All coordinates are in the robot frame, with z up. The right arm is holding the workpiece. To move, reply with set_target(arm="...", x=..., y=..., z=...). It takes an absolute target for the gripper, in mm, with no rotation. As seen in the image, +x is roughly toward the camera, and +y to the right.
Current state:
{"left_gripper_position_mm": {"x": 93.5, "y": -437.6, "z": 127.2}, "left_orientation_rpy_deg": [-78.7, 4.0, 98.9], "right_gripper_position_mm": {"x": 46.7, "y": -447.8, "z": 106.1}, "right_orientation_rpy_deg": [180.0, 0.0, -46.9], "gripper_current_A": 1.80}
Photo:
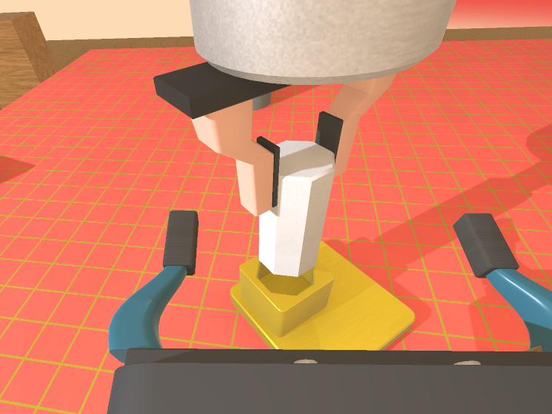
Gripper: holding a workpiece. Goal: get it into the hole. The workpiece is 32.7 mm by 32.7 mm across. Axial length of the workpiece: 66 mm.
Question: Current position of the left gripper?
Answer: {"x": 93.5, "y": -437.6, "z": 127.2}
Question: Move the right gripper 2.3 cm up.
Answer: set_target(arm="right", x=46.7, y=-447.8, z=129.1)
